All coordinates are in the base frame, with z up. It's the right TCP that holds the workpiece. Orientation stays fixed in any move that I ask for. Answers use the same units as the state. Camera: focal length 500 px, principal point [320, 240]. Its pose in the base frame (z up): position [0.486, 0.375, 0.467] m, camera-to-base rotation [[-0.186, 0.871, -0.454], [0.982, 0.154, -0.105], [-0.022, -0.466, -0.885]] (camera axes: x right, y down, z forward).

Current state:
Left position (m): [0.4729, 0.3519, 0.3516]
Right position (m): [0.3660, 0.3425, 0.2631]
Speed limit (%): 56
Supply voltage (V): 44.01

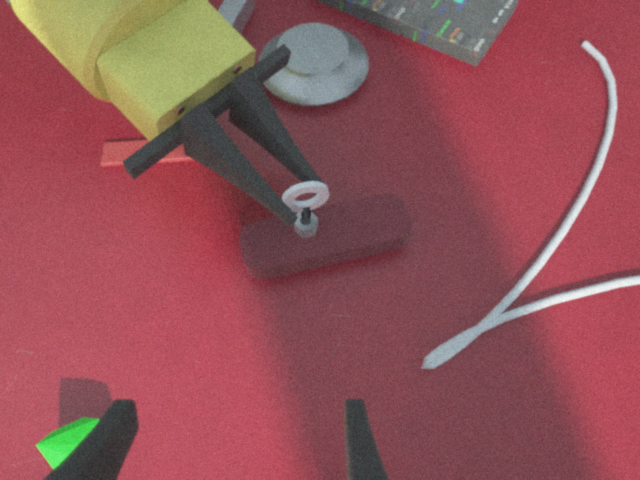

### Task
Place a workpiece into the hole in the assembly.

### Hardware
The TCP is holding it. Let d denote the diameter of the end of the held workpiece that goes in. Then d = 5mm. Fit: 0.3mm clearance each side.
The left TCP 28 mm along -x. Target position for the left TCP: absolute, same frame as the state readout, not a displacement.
[0.4449, 0.3519, 0.3516]
